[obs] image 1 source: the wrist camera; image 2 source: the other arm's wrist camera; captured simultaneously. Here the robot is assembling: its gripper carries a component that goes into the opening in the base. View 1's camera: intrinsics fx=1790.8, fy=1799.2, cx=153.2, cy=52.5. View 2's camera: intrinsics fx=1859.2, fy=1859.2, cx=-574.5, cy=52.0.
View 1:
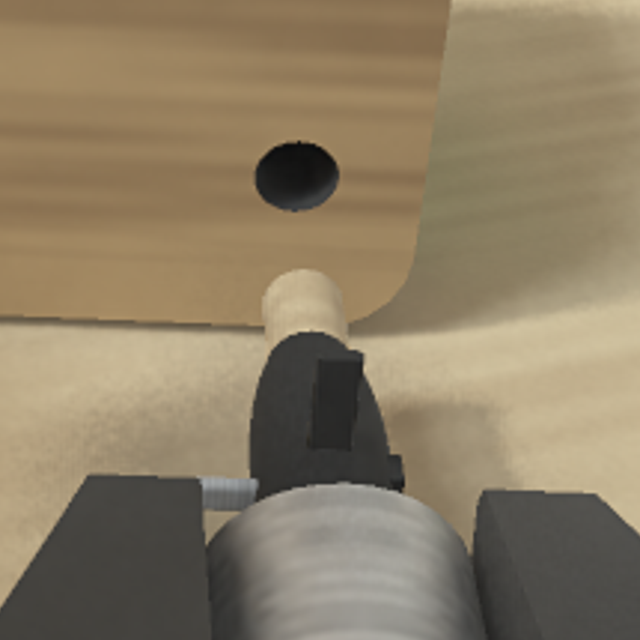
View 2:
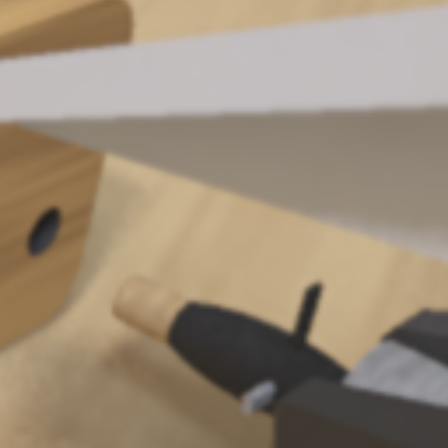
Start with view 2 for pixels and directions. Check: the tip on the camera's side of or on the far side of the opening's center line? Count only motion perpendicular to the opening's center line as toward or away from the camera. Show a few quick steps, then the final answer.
View 2: tip at (126, 295), opening at (44, 231)
View 1: tip at (302, 299), opening at (296, 176)
Let g be the gap along the axis, d the offset away from view 2's camera, and s the offset downward in view 2
s ≈ 2.1 mm
In view 2 it looks 10.0 mm out along the axis: 0.9 g + 0.44 d = 10.0
In view 1 it looks -0.4 mm across the axis (right is positive): 0.75 d - 0.66 s = -0.4
Solving: g = 10.5 mm, d = 1.3 mm
Final answer: far side
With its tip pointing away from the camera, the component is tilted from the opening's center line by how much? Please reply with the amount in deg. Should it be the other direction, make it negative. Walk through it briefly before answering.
Tip at (126, 295)
10 mm back along its center line: (215, 341)
If it were straight, that would be at (214, 341)
The difference has a component of 0.2 px away from the camera
At about 3.9 px/mm, that's 0.2 / 3.9 = 0.1 mm
Its rear end leans asin(0.1 / 10) = 1° that way, so its tip points towards the camera
Final answer: -1
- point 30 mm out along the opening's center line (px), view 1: (328, 487)
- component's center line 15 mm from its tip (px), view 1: (319, 462)
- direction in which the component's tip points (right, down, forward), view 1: [0.00, -0.51, 0.86]
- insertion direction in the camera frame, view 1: [0.01, -0.51, 0.86]
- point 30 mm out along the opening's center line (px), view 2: (311, 366)
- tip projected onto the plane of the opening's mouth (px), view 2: (40, 251)
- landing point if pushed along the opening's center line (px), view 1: (293, 205)
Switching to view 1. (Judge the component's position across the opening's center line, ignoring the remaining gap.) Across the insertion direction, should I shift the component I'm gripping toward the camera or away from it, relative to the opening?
I should shift it toward the camera.
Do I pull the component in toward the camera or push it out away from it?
Pull it in toward the camera, 2.4 mm.
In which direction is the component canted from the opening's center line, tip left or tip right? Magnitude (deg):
0°
